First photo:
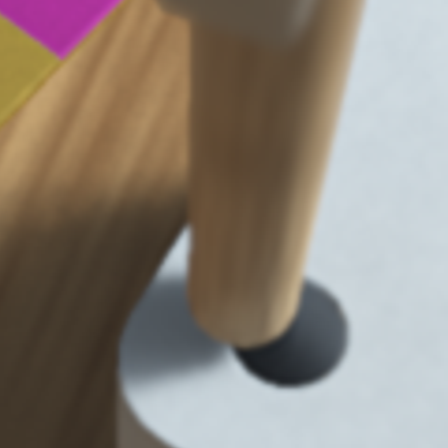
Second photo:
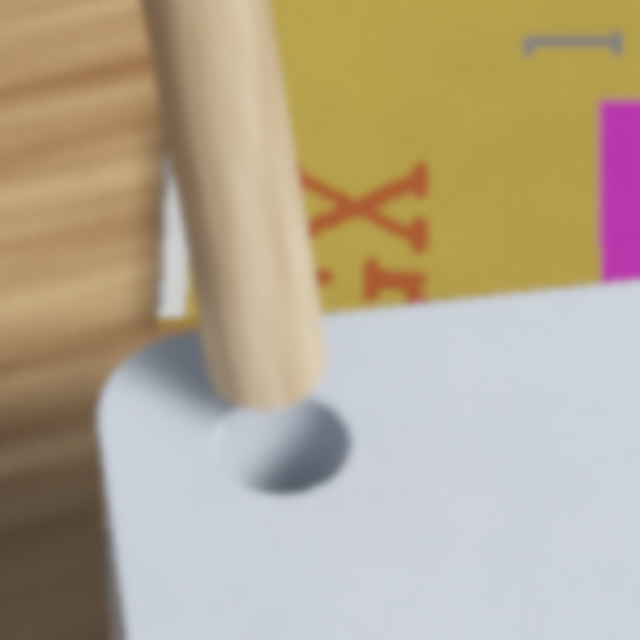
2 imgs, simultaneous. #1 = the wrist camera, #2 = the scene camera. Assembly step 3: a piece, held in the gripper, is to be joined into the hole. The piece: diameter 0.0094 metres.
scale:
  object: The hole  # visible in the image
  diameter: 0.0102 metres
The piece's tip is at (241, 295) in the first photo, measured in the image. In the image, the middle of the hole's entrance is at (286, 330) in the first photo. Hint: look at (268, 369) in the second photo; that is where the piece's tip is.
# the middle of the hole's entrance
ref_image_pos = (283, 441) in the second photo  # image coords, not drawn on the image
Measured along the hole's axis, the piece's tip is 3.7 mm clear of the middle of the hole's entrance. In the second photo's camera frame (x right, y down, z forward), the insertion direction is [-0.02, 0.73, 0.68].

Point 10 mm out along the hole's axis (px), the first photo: (297, 287)
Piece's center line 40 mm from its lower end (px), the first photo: (263, 113)
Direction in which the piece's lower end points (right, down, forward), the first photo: [0.06, 0.39, 0.92]
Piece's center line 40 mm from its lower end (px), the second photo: (209, 32)
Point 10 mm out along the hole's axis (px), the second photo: (281, 358)
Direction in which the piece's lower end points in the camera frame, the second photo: [0.08, 0.71, 0.70]
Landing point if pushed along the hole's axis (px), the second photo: (269, 399)
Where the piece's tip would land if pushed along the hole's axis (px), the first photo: (239, 311)
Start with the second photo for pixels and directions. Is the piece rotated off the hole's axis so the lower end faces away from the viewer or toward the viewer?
Away
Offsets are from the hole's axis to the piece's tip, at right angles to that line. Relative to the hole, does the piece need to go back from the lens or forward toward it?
Forward toward the lens, 4 mm.
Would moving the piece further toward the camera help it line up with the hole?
Yes
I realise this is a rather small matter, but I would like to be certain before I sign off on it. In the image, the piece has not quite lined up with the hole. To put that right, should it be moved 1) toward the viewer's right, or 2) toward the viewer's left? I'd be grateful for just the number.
1
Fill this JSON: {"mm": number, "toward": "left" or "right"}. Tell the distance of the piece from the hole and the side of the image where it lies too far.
{"mm": 1, "toward": "left"}
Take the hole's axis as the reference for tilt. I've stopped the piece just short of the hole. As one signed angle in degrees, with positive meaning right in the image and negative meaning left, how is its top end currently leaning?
-5°
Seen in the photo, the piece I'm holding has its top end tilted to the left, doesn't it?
Yes
